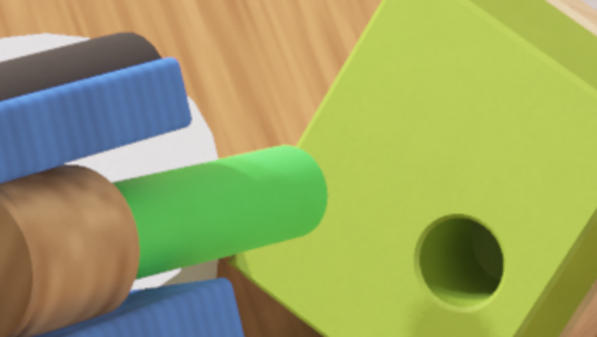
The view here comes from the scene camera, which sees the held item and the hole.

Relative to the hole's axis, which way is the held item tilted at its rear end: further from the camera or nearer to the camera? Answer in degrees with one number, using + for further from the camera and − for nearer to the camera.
9.5
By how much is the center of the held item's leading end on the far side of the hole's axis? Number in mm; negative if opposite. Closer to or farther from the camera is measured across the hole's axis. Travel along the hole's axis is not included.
7.4
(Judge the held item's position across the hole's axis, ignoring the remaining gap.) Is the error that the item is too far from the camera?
Yes
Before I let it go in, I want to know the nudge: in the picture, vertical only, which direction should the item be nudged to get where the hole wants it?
Down
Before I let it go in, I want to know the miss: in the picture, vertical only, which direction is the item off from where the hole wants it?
Up
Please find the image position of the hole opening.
(459, 263)
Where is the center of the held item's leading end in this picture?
(288, 191)
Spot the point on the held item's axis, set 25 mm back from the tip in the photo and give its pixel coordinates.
(158, 222)
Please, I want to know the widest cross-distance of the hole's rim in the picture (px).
91
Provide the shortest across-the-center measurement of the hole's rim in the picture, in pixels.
83
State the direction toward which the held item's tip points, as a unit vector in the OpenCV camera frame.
[0.58, -0.17, 0.80]
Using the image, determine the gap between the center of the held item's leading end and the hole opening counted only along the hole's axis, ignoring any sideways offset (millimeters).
23.2
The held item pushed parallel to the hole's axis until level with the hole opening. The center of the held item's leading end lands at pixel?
(367, 167)
